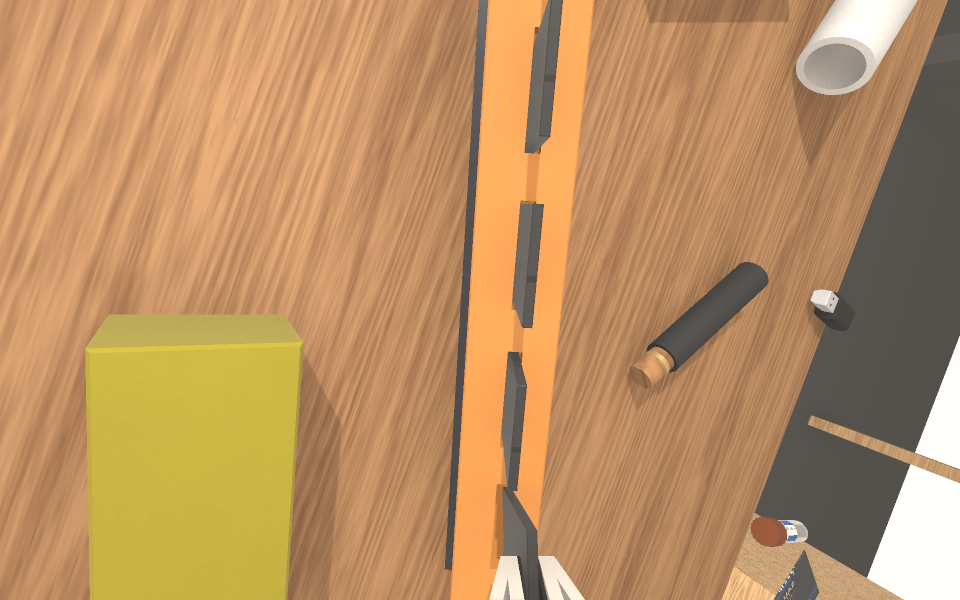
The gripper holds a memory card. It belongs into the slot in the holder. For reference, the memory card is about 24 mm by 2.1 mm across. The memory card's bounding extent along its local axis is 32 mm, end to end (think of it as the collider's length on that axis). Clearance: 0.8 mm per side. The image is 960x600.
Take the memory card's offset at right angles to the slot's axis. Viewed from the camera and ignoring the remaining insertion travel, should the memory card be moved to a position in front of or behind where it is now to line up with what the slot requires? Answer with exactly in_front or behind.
behind
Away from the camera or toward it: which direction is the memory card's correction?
Away from the camera.
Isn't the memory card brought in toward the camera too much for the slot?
Yes
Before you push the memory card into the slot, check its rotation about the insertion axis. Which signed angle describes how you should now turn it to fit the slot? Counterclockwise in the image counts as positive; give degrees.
-3.9°
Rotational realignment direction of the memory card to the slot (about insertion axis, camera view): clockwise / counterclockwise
clockwise
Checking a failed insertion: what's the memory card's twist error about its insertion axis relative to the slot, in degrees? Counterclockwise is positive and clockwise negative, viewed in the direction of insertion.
3.9°
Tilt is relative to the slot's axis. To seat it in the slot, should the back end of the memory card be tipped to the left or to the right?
left
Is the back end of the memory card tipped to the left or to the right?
right
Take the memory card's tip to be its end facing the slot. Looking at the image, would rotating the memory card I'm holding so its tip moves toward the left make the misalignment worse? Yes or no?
Yes
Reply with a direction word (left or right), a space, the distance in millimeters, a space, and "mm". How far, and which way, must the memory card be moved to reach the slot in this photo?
left 1.7 mm
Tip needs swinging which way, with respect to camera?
Toward the camera.
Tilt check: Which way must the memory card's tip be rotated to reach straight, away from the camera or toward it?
The tip must be rotated 19.5° toward the camera.
